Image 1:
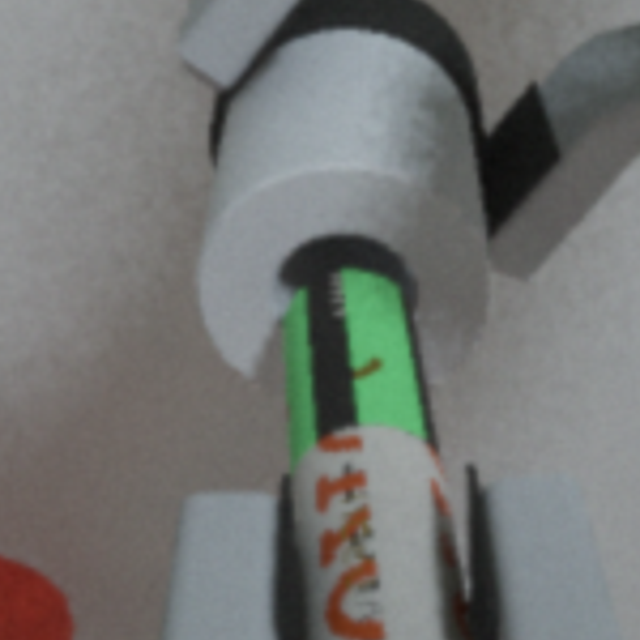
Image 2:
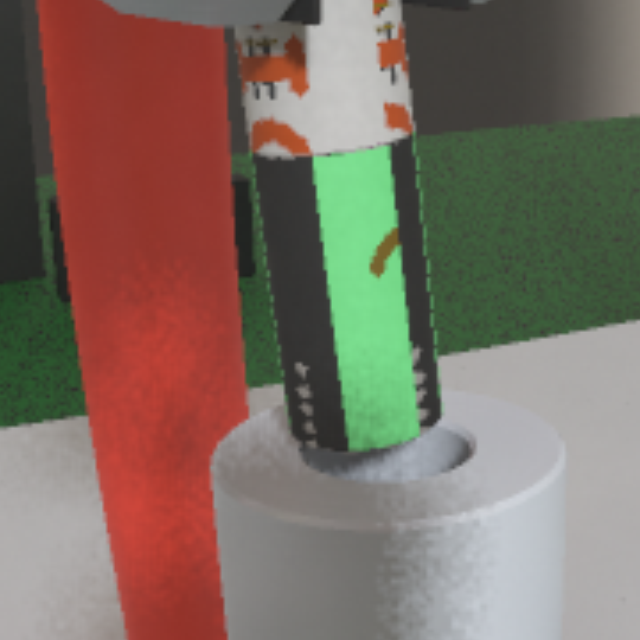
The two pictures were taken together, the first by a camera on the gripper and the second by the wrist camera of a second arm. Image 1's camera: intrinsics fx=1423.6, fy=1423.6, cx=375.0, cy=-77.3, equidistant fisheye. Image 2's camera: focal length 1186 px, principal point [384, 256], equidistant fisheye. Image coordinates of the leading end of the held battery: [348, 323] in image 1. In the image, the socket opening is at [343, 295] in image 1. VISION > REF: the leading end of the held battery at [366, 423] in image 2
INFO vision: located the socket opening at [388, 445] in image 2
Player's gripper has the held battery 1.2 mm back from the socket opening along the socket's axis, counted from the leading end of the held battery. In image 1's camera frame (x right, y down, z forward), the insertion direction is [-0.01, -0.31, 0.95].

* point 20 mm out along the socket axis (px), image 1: [340, 452]
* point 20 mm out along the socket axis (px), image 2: [377, 150]
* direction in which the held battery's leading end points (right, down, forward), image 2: [0.11, 0.96, 0.26]
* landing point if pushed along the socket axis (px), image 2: [367, 439]
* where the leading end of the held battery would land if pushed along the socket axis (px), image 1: [348, 315]

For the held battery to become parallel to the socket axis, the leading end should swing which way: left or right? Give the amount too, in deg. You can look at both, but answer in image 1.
right, 4 degrees

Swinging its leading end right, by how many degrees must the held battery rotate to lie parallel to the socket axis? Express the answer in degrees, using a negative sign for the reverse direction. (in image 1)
4

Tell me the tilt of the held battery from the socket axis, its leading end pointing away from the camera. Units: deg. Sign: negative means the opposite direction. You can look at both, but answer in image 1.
-1

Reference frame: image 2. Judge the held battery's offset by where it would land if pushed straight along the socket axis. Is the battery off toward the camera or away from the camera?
away from the camera
